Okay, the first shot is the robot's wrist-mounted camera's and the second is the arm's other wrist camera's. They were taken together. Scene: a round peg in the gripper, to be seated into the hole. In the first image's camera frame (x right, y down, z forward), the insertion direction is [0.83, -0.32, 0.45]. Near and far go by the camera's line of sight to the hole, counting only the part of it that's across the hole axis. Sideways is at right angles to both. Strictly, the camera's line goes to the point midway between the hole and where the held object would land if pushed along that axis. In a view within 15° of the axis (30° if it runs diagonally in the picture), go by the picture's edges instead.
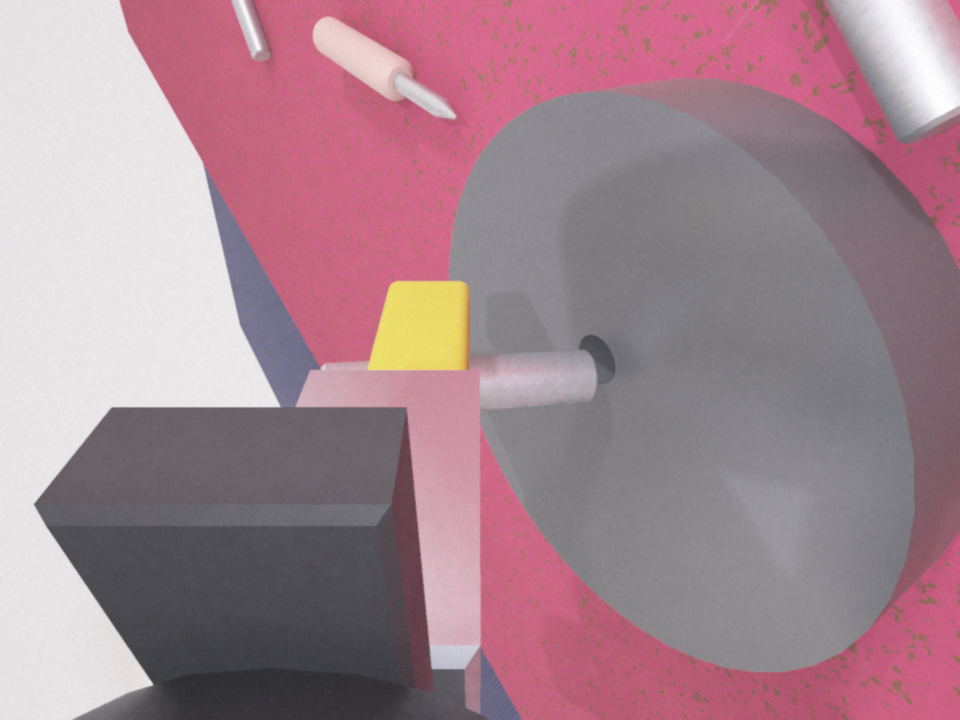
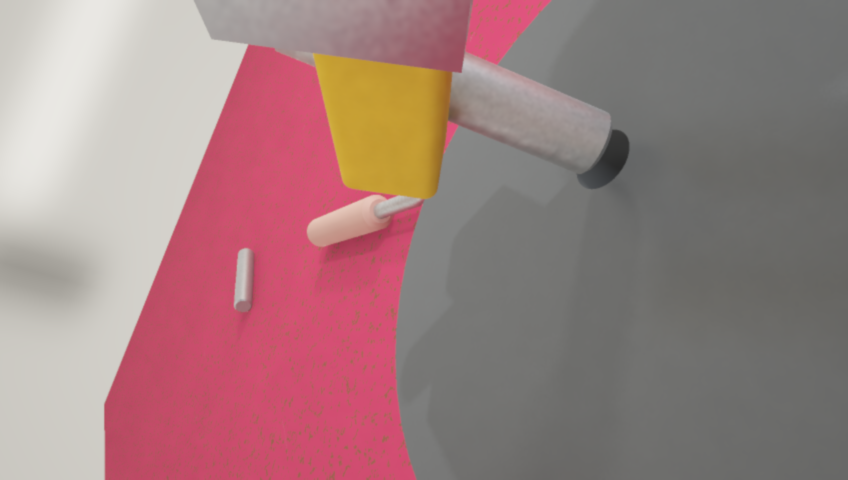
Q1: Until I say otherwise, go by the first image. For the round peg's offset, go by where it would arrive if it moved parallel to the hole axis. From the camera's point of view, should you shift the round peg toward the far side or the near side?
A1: The far side
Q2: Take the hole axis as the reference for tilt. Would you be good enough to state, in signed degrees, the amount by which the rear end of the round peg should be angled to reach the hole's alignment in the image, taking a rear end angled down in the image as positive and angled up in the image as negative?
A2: +18.4°
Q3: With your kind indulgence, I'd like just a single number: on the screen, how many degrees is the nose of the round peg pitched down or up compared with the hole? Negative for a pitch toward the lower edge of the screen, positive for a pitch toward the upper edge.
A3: -18.4°
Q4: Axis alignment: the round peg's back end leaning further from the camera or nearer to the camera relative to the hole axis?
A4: Further
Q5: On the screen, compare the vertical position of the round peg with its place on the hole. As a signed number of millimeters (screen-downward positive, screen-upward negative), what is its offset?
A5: +2 mm
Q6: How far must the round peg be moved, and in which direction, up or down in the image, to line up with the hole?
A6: 2 mm up
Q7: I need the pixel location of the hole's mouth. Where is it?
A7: (596, 359)
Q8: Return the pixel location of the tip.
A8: (588, 375)
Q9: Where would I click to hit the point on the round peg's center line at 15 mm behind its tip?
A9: (517, 380)
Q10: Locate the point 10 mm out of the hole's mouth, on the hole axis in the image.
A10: (559, 375)
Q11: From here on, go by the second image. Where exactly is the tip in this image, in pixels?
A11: (596, 145)
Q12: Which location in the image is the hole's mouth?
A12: (601, 159)
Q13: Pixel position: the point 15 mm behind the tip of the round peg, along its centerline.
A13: (509, 109)
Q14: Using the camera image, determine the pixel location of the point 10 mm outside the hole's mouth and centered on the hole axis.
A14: (559, 133)
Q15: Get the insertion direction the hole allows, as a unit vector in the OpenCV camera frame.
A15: [0.81, 0.34, 0.47]
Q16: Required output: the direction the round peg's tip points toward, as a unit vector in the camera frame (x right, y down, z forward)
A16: [0.93, 0.35, 0.14]
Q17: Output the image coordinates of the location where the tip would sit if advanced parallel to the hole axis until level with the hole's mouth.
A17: (614, 156)
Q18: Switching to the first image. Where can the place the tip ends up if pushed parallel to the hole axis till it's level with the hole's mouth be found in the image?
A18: (604, 368)
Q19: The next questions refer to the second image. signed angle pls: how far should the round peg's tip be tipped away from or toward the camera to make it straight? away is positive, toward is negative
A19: +18.2°
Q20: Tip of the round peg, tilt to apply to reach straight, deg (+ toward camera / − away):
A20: -18.2°
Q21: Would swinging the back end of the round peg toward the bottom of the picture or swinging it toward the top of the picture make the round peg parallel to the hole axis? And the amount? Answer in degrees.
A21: 8.8° up
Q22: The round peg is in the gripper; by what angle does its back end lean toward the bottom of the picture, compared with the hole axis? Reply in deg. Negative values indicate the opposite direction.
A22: 8.8
